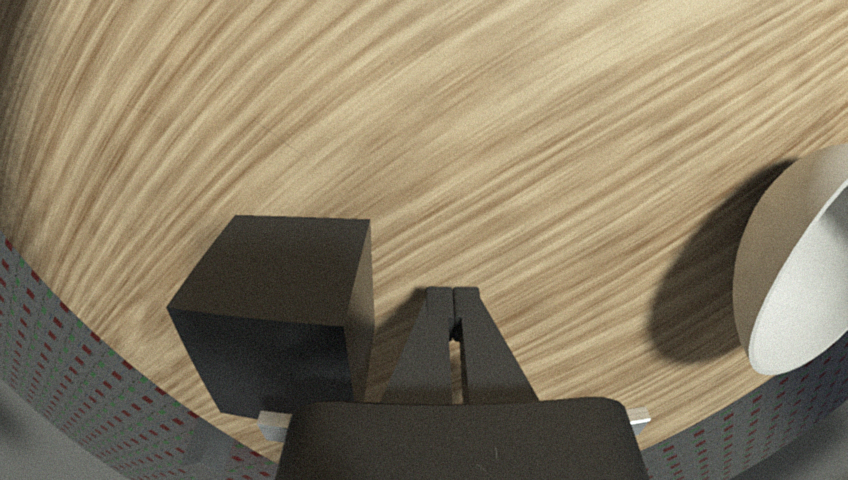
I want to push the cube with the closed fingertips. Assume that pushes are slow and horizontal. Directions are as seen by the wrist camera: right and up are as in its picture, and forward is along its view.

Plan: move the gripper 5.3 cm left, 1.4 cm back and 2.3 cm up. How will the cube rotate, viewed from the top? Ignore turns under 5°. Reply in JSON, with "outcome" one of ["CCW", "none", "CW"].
{"outcome": "CCW"}

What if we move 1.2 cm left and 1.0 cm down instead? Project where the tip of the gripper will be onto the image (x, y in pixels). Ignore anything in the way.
(423, 322)

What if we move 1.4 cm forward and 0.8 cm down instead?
(449, 312)

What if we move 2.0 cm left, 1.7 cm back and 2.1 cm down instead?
(402, 358)

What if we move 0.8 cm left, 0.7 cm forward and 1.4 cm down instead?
(431, 328)

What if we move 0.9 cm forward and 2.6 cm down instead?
(449, 351)
